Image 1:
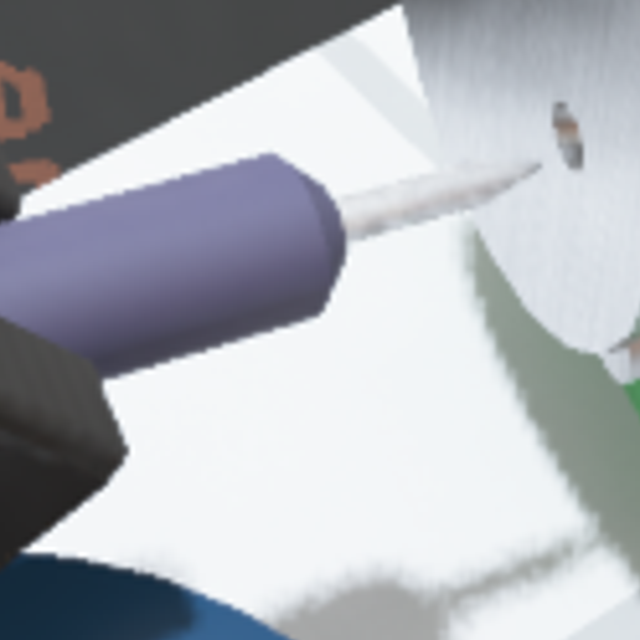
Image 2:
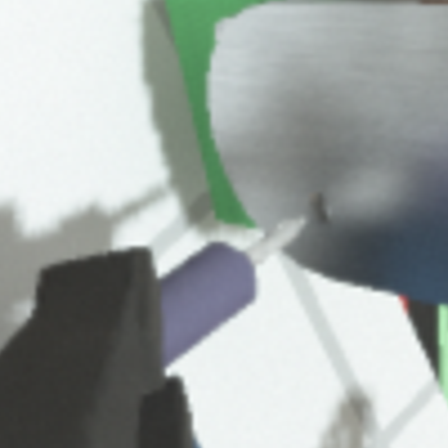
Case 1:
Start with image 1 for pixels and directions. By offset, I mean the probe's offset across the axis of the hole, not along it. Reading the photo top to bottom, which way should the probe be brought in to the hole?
Toward the top

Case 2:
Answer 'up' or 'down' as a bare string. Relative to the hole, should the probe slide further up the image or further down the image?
up

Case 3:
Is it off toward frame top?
No

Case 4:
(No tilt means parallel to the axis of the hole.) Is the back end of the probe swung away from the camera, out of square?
No

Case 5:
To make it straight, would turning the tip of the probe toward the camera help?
Yes
